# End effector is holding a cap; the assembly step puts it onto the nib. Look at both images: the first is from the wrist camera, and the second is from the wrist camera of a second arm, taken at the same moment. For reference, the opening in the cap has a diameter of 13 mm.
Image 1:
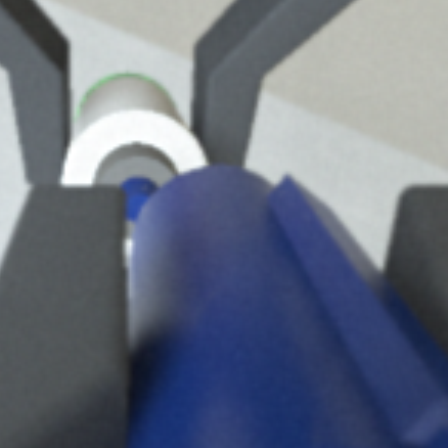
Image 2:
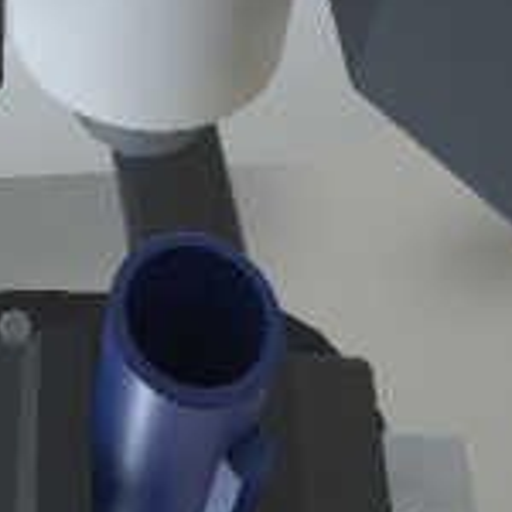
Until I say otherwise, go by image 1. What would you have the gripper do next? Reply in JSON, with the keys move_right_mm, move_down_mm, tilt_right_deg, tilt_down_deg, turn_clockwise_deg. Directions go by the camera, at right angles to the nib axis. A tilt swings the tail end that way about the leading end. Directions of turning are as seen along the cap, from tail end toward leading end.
{"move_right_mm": -6.4, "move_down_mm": 1.4, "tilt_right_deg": 2, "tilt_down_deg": -2, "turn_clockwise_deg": 0}
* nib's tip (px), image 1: [140, 209]
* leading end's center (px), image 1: [216, 249]
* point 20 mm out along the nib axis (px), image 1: [146, 254]
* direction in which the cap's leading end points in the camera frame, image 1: [-0.01, -0.39, 0.92]
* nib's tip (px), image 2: [137, 139]
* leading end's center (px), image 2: [195, 313]
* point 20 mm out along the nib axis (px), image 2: [126, 277]
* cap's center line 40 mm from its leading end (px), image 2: [155, 487]
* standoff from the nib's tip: 23.3 mm
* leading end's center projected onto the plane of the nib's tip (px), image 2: [219, 156]
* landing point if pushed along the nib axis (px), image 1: [194, 197]
